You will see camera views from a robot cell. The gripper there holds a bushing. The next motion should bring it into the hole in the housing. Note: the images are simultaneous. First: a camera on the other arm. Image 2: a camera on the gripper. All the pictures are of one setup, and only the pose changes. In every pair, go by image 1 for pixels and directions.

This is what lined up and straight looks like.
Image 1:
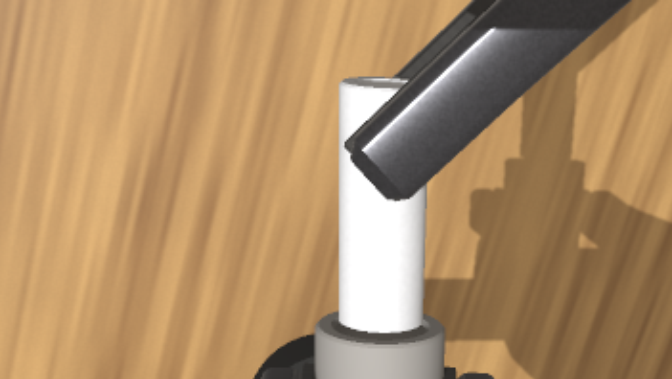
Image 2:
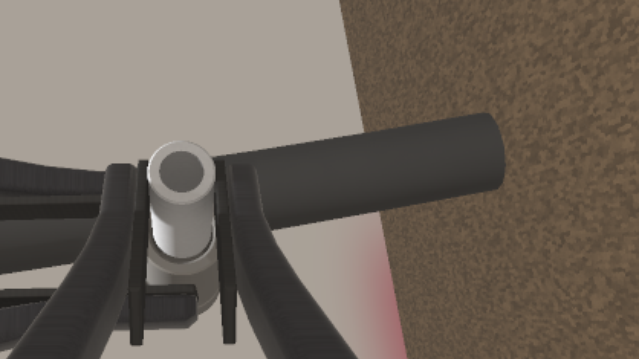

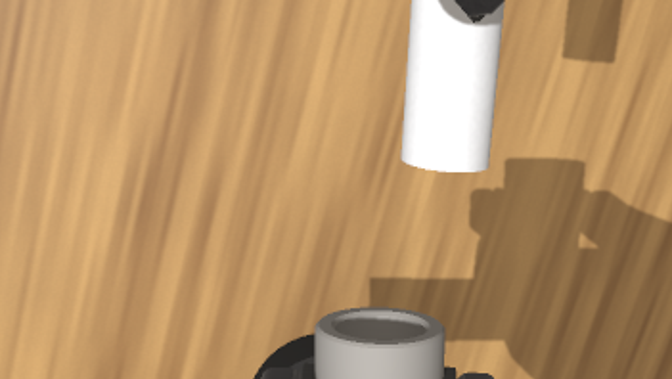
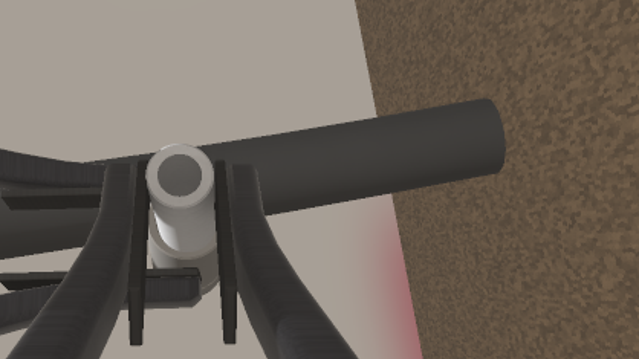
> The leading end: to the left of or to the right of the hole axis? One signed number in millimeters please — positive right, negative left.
+7
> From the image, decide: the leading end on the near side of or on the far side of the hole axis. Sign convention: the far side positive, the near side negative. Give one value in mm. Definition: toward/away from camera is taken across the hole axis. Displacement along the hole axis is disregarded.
+1
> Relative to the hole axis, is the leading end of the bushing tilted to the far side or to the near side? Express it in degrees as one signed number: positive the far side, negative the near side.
+2
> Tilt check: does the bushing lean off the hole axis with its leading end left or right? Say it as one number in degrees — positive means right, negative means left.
-2
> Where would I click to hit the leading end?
(445, 161)
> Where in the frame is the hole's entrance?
(380, 325)

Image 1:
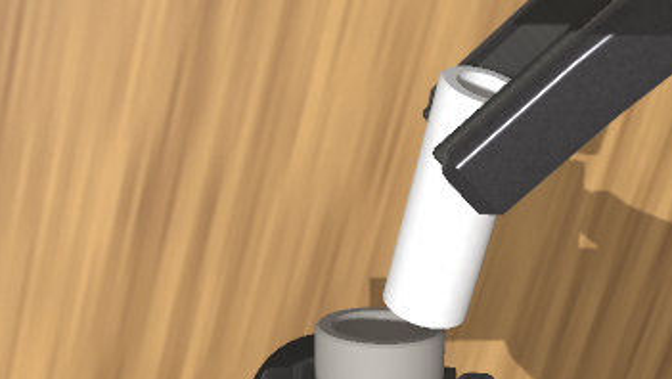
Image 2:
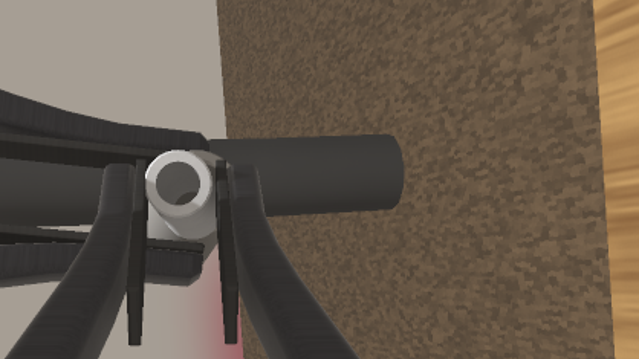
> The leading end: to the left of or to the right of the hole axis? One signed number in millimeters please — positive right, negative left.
+5
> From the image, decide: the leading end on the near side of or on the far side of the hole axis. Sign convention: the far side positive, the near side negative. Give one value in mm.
-2
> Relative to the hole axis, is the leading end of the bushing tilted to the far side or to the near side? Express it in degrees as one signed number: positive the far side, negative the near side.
+14
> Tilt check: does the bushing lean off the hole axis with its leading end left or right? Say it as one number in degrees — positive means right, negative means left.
-12
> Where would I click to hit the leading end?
(424, 304)
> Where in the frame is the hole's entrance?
(380, 325)

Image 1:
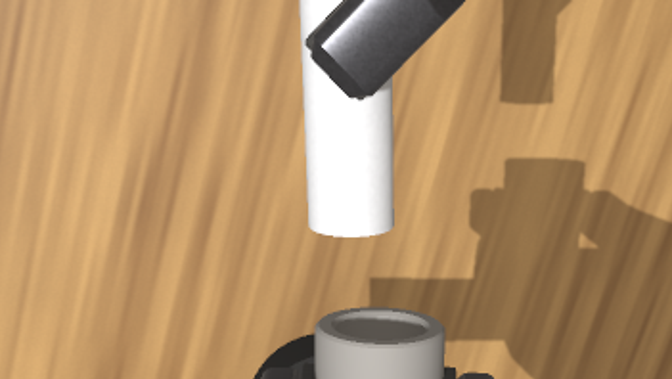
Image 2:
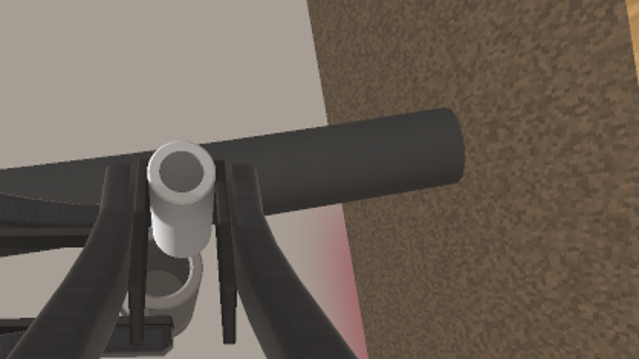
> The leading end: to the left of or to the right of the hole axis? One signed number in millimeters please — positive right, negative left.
-4
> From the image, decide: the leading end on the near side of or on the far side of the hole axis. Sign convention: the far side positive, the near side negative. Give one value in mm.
+4
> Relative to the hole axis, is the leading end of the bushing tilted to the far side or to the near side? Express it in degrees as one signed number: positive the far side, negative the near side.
+2
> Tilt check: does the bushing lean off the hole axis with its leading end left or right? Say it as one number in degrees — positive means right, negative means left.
+2
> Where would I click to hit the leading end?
(351, 225)
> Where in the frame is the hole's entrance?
(380, 325)

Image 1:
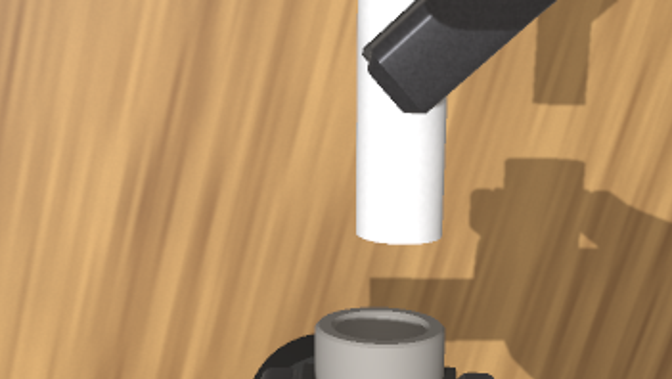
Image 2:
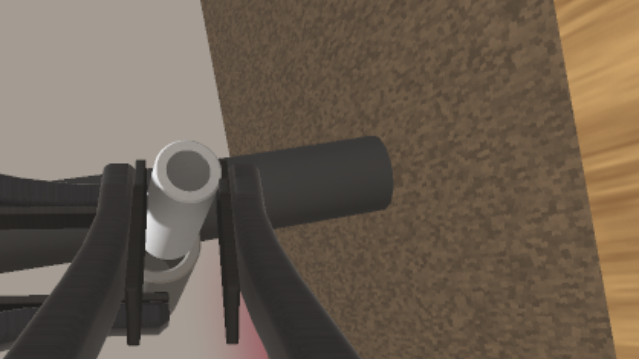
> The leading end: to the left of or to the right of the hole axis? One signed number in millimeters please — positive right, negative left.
+2
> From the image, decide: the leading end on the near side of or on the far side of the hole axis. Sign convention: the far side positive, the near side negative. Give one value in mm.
0
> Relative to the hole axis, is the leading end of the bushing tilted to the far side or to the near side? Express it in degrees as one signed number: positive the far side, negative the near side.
0
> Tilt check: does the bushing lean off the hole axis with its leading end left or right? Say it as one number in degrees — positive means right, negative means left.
0
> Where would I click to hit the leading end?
(398, 233)
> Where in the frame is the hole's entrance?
(380, 325)
